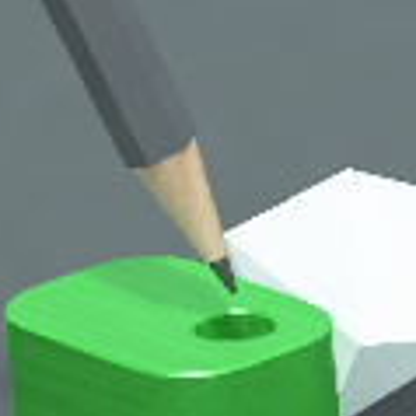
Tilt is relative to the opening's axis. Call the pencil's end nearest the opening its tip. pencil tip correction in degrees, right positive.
-22
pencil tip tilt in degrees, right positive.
22
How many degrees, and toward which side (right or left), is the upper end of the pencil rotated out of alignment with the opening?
22° to the left
